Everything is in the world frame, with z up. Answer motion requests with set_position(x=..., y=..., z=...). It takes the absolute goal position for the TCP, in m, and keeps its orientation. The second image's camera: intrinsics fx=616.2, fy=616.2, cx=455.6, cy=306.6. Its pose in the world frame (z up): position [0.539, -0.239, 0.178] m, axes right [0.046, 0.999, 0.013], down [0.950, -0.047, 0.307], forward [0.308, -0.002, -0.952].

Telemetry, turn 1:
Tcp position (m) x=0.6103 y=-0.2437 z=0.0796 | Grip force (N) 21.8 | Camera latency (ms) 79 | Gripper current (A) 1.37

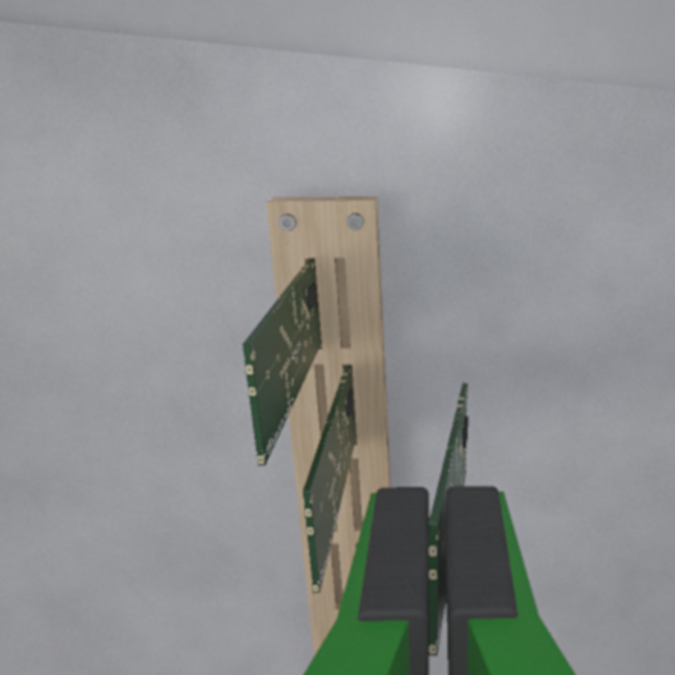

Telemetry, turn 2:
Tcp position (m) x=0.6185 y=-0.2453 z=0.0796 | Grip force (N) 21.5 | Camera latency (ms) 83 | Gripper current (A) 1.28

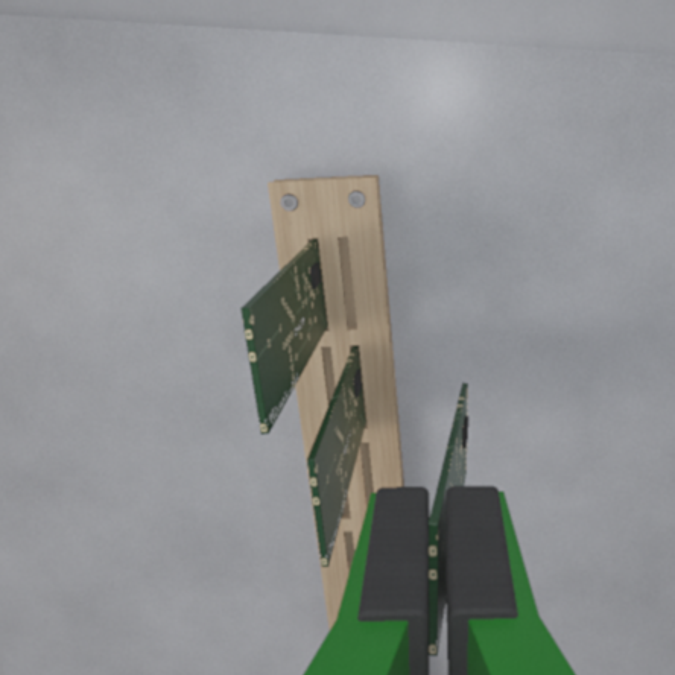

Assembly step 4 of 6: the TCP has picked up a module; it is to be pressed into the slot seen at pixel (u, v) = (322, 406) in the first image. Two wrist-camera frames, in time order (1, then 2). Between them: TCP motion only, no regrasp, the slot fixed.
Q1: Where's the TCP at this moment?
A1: x=0.6185 y=-0.2453 z=0.0796

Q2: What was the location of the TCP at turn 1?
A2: x=0.6103 y=-0.2437 z=0.0796
